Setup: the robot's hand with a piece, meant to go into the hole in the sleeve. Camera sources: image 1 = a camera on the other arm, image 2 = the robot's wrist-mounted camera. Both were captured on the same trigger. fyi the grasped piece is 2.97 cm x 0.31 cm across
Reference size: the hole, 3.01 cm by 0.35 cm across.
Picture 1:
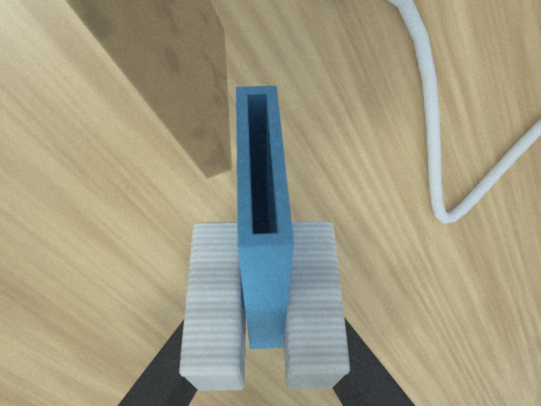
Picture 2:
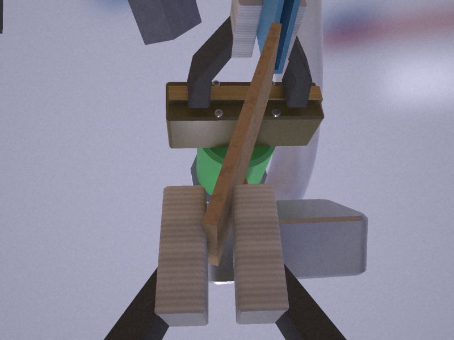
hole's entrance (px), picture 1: (260, 153)
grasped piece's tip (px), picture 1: (217, 92)
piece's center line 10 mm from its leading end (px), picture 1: (178, 26)
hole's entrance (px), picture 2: (281, 38)
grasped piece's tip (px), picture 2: (271, 60)
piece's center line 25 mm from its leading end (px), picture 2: (254, 112)
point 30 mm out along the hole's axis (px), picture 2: (296, 98)
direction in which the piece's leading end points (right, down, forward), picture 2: [0.28, -0.82, 0.50]
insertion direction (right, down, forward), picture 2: [-0.08, -0.86, 0.50]
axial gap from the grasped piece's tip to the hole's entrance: 11.9 mm
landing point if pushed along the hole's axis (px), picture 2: (266, 38)
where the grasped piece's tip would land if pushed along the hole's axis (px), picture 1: (225, 155)
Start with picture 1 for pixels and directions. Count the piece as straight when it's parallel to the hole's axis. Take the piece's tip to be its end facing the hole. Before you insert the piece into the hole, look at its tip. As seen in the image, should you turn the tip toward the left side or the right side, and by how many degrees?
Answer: The left side, 21 degrees
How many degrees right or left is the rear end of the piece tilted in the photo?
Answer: 21° left.
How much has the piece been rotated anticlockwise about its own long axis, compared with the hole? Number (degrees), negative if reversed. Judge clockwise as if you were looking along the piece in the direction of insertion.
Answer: 2
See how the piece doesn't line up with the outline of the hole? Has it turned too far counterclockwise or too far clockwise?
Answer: counterclockwise
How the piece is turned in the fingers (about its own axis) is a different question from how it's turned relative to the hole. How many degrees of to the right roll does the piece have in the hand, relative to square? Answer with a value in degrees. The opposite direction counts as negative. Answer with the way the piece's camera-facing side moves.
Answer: 0
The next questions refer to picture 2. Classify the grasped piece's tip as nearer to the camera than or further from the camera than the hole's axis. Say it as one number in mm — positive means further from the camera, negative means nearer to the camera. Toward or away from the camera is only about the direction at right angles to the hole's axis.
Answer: -1.9
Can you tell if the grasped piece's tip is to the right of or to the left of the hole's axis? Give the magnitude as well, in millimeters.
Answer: 5.2 mm left
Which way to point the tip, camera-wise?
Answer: Toward the camera.
